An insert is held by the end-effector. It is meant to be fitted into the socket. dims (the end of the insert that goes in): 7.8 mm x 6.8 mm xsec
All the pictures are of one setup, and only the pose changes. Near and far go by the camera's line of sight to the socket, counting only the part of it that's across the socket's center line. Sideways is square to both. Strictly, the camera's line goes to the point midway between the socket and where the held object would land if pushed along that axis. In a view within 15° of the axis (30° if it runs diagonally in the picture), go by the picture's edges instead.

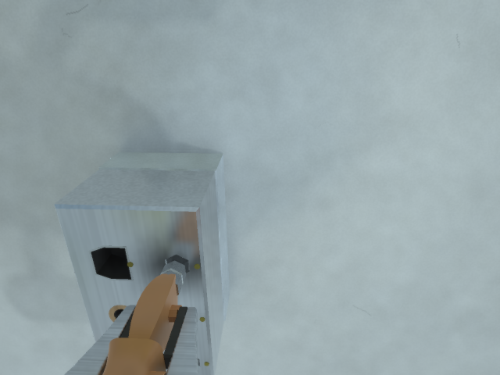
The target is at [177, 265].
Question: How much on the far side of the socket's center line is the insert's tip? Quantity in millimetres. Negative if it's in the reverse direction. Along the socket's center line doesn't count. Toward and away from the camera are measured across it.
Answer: 0.0

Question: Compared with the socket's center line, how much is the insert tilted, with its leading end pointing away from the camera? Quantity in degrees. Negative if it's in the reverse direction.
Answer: 0

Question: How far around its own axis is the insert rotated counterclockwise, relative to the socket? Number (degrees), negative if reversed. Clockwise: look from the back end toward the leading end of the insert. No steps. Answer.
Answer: 0

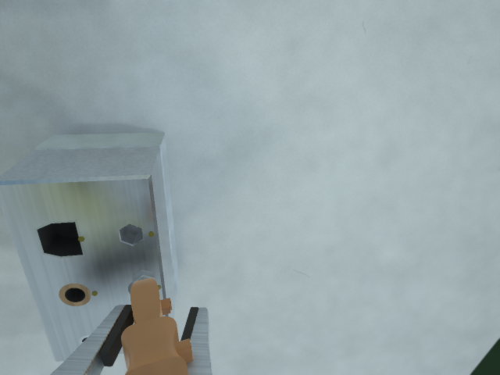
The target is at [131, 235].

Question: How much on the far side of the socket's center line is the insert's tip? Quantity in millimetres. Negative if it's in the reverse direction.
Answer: 8.5

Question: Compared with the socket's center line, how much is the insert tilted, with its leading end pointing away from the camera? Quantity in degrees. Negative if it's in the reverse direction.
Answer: 14

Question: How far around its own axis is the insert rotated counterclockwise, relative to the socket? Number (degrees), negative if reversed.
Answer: 2

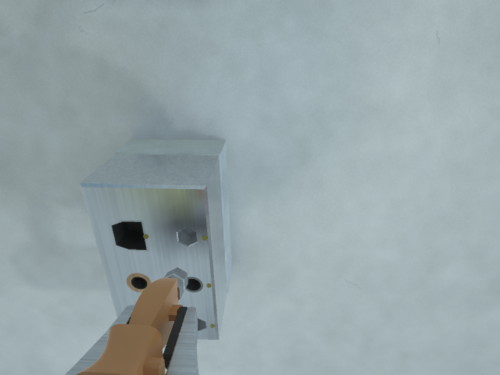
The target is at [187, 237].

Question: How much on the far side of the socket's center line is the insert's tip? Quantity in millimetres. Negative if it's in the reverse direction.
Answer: 1.5

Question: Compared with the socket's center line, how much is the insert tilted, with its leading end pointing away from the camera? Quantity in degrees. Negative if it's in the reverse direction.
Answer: 11

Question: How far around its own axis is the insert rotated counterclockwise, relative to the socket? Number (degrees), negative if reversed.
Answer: 0

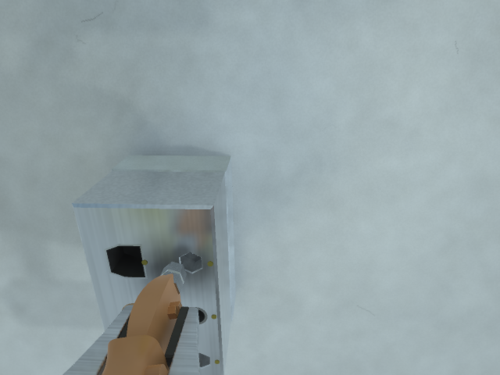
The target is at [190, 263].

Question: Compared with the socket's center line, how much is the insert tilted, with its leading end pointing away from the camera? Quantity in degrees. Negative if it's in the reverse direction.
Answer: 0

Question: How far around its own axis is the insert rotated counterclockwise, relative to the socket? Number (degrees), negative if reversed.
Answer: 13

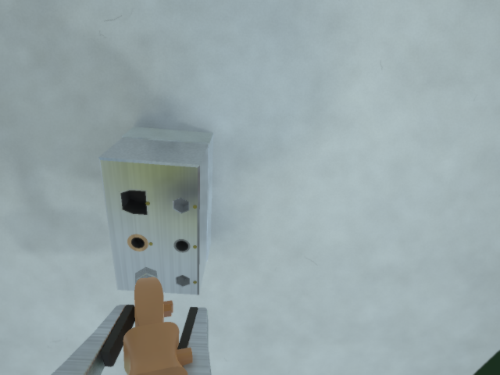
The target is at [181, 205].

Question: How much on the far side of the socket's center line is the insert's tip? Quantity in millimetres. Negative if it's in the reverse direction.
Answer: -4.0

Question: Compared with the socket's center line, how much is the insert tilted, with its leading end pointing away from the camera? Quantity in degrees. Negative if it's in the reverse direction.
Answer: 17

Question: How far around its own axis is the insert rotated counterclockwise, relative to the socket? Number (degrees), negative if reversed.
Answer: -2

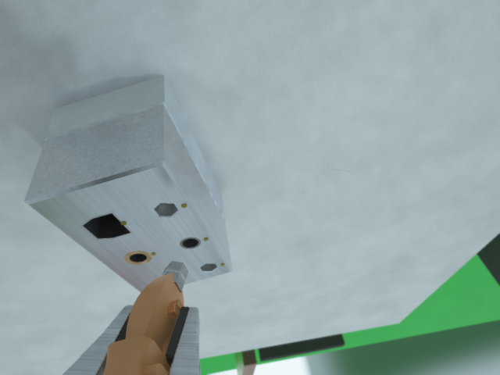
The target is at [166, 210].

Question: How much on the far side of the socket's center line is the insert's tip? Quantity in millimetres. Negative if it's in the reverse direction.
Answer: 5.2

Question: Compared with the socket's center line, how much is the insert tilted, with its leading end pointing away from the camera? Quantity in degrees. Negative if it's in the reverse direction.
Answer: 22

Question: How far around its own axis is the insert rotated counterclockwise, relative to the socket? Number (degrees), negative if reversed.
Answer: 7

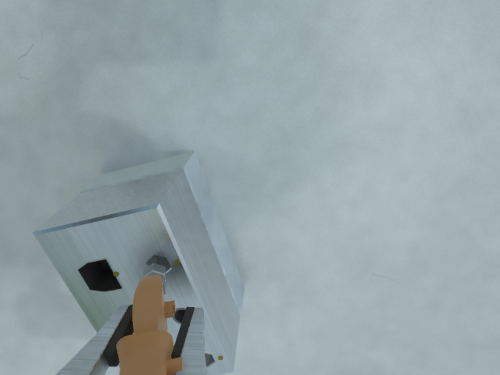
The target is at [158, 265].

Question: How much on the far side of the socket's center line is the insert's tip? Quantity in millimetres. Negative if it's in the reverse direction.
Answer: 0.1

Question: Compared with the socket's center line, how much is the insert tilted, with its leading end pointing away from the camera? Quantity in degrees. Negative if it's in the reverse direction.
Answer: 10

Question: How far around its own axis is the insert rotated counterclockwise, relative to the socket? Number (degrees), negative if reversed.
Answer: -15

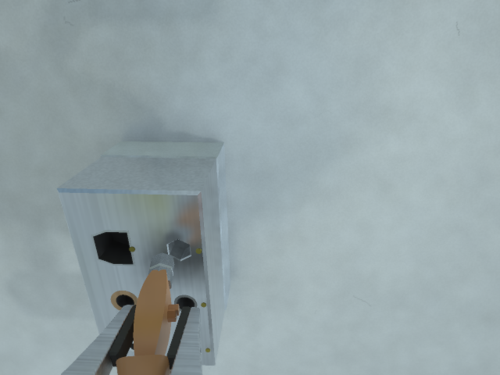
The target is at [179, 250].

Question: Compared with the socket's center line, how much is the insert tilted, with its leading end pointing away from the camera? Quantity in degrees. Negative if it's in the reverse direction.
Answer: -10

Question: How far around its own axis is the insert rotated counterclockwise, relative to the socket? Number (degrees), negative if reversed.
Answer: -3
